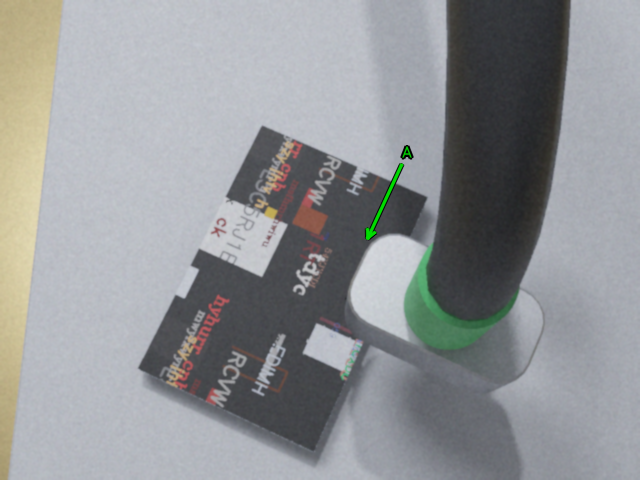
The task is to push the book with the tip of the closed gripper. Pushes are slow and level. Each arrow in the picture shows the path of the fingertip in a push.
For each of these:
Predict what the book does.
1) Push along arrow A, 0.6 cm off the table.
It slides, and turns clockwise by about 10° (seen from above).
